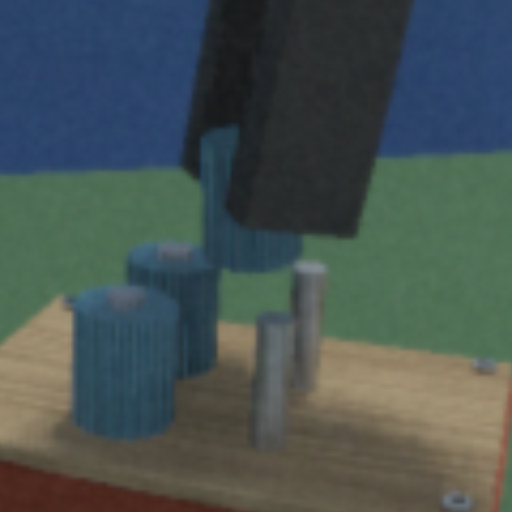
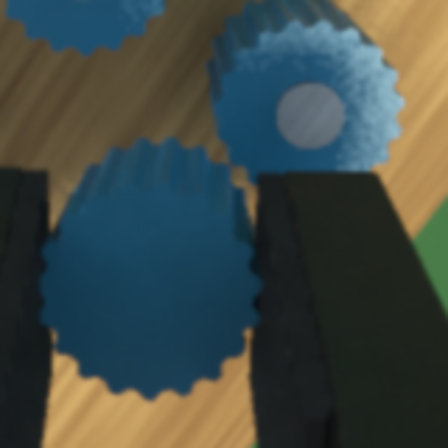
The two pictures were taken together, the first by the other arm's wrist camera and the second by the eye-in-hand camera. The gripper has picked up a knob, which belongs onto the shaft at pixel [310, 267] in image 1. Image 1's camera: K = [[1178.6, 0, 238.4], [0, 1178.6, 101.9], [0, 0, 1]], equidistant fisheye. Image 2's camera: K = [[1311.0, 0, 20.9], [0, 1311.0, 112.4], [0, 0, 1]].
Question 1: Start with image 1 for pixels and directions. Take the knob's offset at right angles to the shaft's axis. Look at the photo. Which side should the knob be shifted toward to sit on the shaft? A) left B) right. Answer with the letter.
B
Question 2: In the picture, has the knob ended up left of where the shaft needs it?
Yes
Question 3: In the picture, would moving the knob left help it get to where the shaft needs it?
No
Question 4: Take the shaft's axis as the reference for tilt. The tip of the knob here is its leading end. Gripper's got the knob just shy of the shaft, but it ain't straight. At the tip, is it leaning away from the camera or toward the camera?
Away
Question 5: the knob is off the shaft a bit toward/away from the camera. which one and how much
toward, 4.0 mm
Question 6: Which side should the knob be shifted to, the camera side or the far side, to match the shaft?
The far side, 4.0 mm.
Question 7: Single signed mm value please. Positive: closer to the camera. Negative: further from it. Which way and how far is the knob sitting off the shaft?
4.0
